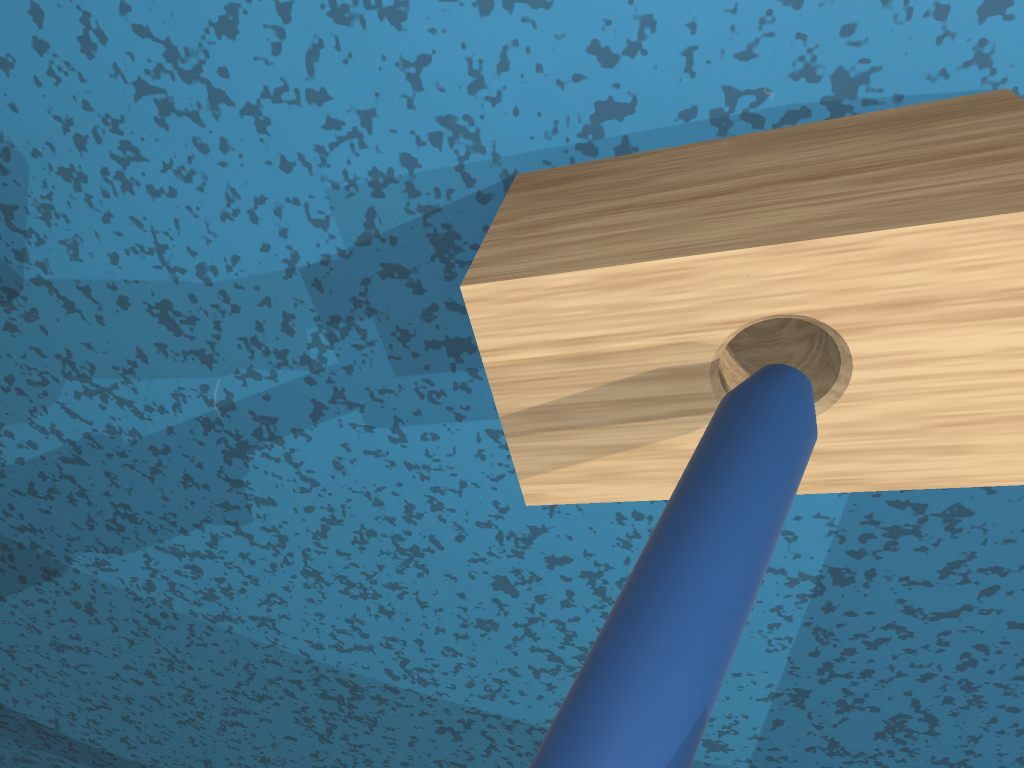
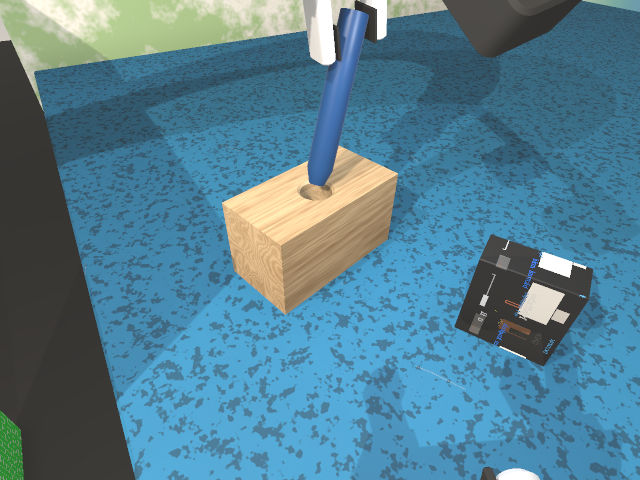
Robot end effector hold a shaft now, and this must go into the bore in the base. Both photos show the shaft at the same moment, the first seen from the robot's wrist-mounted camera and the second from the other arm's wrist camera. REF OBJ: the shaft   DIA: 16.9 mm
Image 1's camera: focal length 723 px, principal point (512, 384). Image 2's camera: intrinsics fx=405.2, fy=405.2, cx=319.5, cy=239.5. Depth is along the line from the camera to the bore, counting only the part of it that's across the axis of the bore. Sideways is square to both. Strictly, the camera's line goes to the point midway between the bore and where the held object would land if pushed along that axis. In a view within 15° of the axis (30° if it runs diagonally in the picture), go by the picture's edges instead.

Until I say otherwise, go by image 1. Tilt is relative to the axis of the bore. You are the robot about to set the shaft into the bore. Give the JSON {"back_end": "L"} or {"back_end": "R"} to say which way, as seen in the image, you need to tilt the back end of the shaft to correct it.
{"back_end": "R"}
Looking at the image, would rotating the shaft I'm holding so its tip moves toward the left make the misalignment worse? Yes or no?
No
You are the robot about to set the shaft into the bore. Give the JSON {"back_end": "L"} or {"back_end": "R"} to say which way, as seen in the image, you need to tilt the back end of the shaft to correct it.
{"back_end": "R"}
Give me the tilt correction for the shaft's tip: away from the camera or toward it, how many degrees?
Away from the camera, 2°
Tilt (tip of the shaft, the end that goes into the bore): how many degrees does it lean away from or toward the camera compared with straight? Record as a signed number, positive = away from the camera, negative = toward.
-2°
